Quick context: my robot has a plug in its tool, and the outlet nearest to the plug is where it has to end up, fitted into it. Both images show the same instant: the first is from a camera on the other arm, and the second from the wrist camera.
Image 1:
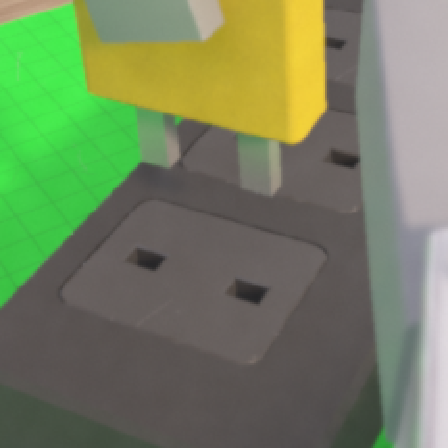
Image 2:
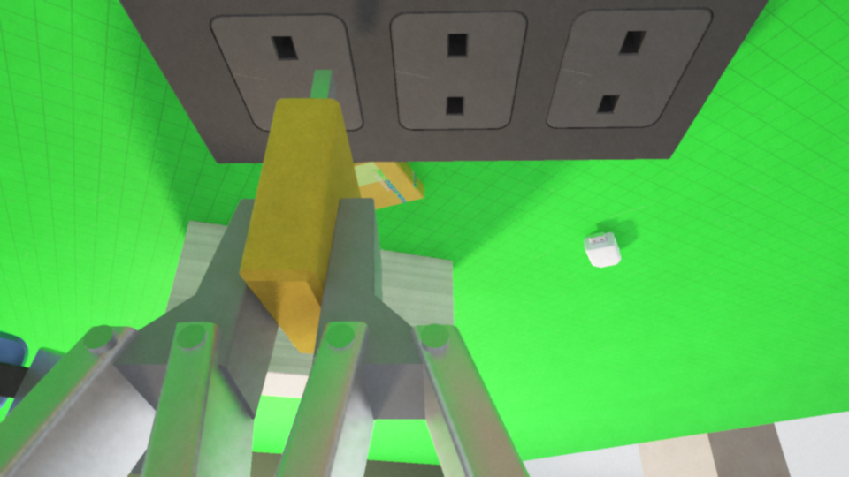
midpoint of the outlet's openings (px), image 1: [194, 273]
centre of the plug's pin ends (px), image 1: [210, 174]
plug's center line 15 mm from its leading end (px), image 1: [204, 109]
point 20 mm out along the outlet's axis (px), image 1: [186, 188]
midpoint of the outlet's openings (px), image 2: [294, 80]
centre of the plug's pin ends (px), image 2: [334, 110]
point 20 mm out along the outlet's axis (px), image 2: [285, 135]
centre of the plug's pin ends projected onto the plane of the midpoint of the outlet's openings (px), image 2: [338, 72]
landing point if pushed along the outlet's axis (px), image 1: [214, 230]
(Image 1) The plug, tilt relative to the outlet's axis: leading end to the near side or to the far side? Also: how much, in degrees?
1° to the far side
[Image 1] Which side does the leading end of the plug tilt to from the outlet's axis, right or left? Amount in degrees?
1° right
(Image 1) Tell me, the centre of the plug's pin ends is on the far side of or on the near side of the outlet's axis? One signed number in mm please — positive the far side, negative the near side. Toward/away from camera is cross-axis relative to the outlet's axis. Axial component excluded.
12.1
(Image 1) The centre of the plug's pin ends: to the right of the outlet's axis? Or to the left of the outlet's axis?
right
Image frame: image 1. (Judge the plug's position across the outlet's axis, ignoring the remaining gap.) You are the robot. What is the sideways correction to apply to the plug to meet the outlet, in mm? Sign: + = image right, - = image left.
-4.5 mm
